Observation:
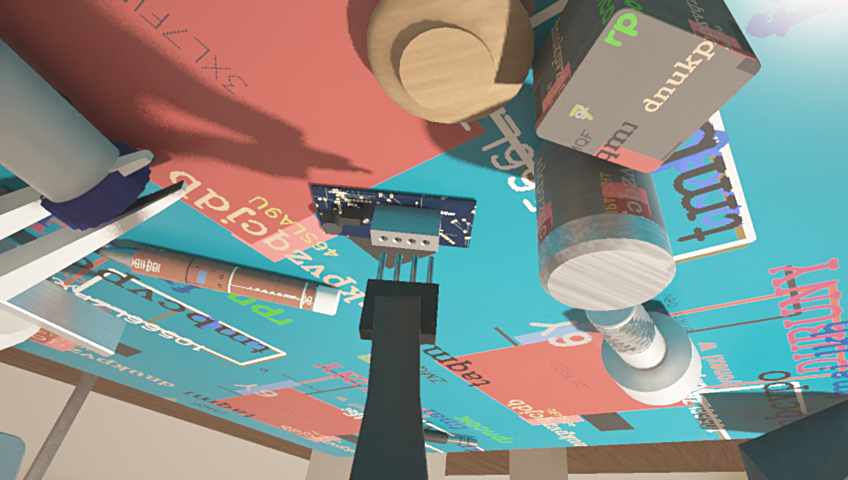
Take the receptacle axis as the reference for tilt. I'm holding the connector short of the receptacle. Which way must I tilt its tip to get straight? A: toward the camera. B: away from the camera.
A
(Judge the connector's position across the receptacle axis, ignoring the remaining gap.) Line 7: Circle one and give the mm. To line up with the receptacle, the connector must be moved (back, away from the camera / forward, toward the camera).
Back, away from the camera, 13 mm
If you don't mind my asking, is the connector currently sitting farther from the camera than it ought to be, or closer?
closer
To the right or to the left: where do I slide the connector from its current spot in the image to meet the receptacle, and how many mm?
To the left, 2 mm
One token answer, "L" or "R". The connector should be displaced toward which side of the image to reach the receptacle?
L
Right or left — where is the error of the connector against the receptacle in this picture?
Right
